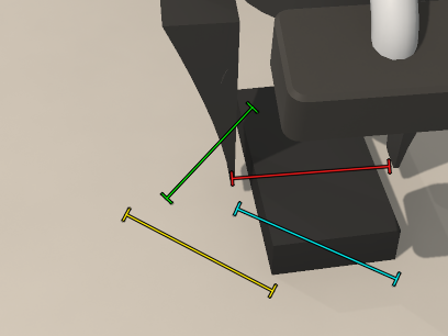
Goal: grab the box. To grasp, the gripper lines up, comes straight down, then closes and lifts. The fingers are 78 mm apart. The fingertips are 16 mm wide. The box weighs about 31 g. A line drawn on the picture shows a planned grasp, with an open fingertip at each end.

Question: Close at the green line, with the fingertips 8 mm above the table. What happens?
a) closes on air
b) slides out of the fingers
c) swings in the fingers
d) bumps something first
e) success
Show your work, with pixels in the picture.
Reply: Open fingertips: (166, 198) and (252, 107)
Way in: a finger hits the box at (252, 88).
Answer: d
